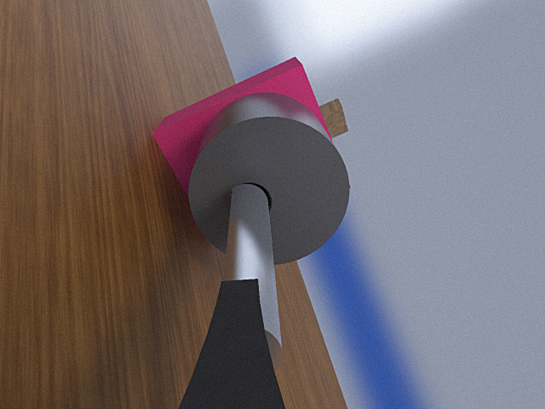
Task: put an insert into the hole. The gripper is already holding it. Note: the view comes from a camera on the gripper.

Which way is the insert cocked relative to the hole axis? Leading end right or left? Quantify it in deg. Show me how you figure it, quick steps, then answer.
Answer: Leading end at (246, 204)
50 mm back along its center line: (245, 254)
If it were straight, that would be at (245, 255)
The difference has a component of 0.3 px left
At about 2.49 px/mm, that's 0.3 / 2.49 = 0.1 mm
Its tail end leans asin(0.1 / 50) = 0° that way
Answer: 0°

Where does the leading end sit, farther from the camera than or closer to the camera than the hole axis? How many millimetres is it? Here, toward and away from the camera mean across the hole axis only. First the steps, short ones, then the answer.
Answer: Leading end at (246, 204), hole at (249, 203)
Gap along the axis ≈ 6.7 mm
Pushed straight in, it lands at (246, 199)
Its miss has a component of 4.4 px closer to the camera
Scale that way ≈ 1.76 px/mm
Offset = 4.4 / 1.76 = 2.5 mm
Answer: closer, 2.5 mm

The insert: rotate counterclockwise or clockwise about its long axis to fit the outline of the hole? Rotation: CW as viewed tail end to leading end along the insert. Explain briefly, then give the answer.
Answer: Across its leading end, its midline runs from (229, 205) to (263, 203)
Matched to the hole, that would run from (230, 210) to (262, 197)
So it's rolled about 21° clockwise
Answer: counterclockwise

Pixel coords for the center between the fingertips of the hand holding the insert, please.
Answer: (244, 321)

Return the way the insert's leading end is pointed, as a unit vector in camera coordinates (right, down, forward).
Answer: [-0.03, -0.40, 0.92]

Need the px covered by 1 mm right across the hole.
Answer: 1.9
